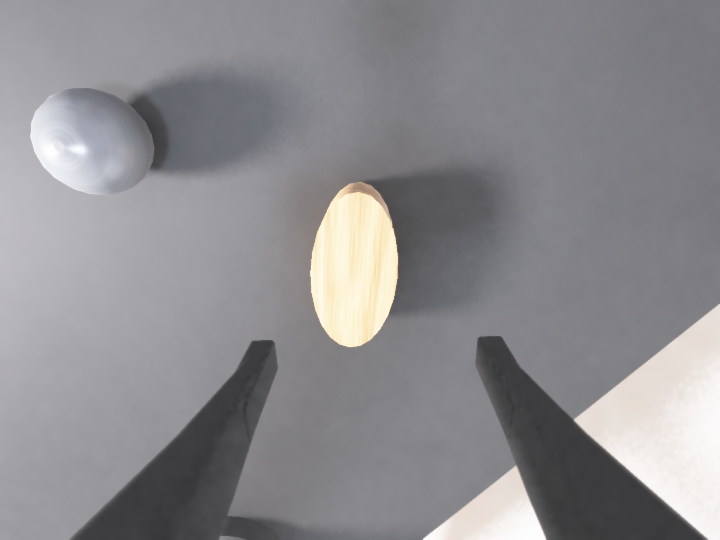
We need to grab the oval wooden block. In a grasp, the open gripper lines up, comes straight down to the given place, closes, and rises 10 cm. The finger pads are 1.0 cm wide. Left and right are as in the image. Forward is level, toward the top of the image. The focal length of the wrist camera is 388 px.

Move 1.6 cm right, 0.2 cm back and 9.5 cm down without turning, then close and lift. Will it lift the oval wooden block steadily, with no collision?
No

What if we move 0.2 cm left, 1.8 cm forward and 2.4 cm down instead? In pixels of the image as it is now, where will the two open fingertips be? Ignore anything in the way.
[282, 283] and [460, 279]

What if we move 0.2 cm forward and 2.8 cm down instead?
[291, 314] and [459, 311]

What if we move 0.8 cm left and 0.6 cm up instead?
[250, 364] and [458, 361]

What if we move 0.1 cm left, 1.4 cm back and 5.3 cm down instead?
[301, 318] and [443, 315]

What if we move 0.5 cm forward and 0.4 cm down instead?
[277, 336] and [474, 332]

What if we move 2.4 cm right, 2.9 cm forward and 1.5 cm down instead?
[345, 264] and [540, 259]

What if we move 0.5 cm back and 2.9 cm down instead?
[292, 327] and [457, 324]

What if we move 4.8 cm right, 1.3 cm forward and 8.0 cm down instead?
[397, 251] and [531, 248]
